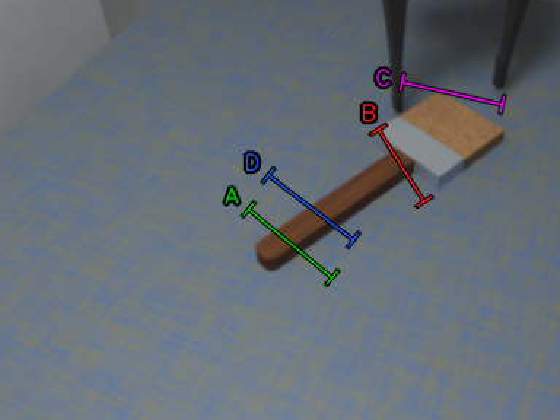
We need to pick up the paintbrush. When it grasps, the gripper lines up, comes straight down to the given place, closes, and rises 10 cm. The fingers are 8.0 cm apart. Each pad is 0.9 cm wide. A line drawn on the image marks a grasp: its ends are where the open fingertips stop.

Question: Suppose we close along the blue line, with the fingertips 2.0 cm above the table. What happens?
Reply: The fingers miss it, and close on air.
